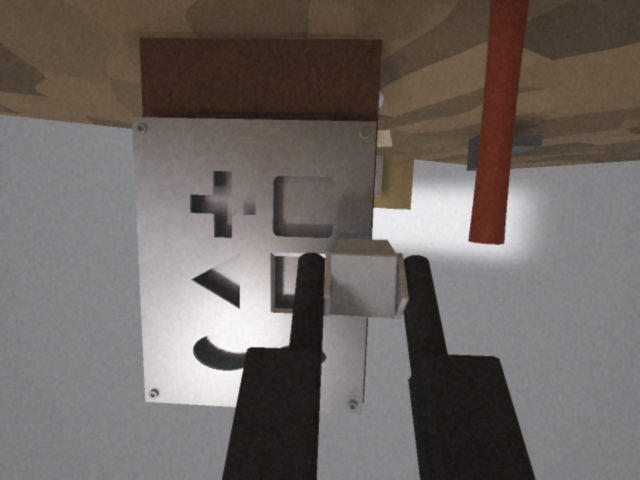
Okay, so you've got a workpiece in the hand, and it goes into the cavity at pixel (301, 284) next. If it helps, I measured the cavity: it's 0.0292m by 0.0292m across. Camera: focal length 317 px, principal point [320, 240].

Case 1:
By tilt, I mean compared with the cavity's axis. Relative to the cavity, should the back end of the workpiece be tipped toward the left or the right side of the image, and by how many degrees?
Toward the right side, 4.5 degrees
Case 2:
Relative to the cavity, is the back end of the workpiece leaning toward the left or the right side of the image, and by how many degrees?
Toward the left side, 4.5 degrees
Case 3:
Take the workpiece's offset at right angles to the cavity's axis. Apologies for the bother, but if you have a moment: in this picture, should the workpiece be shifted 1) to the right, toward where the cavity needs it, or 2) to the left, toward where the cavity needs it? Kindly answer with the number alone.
2
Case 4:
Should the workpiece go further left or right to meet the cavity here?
left
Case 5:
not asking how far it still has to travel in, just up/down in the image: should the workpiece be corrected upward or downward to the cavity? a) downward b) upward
a
